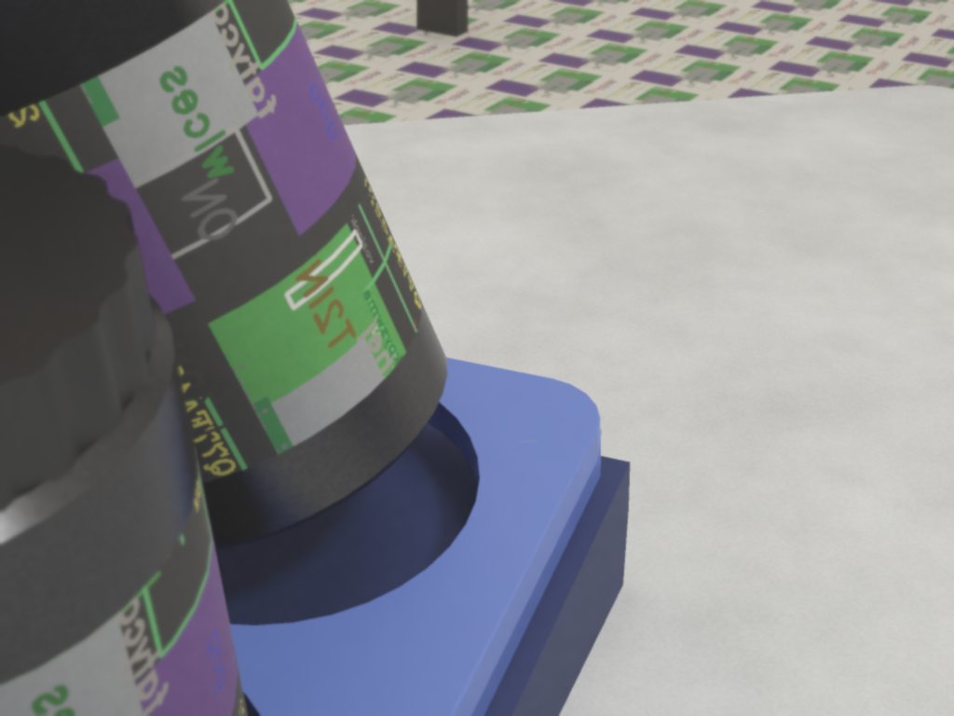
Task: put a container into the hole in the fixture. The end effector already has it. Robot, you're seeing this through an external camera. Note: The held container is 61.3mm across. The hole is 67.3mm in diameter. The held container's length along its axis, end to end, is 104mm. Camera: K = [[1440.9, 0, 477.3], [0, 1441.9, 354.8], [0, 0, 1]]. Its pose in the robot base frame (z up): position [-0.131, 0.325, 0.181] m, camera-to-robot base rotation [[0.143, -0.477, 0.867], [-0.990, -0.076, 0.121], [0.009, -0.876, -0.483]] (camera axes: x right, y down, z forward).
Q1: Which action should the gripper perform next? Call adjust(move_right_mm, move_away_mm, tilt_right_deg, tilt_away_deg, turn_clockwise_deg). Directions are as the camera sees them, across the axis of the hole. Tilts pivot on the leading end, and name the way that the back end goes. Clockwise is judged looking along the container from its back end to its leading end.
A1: adjust(-0.9, -1.0, 17, -8, 0)

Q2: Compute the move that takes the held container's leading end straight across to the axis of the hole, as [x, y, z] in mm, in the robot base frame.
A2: [-1.2, 0.5, -0.2]

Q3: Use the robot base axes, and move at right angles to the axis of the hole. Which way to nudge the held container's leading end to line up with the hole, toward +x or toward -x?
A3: -x

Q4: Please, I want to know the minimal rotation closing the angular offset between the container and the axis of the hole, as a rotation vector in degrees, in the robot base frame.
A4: [19, -2, 2]

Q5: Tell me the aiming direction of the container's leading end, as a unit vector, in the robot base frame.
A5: [0.08, -0.35, -0.93]

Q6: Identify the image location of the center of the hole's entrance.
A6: [283, 481]

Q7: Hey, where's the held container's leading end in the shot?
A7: [282, 434]

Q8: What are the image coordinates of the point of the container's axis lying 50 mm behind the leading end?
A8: [146, 177]

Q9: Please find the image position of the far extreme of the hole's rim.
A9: [267, 369]

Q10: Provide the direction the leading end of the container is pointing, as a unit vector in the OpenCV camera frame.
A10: [0.35, 0.80, 0.48]

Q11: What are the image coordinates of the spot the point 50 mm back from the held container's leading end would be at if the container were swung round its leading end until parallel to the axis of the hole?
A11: [242, 170]

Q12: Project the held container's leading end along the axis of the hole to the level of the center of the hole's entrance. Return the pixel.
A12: [288, 476]
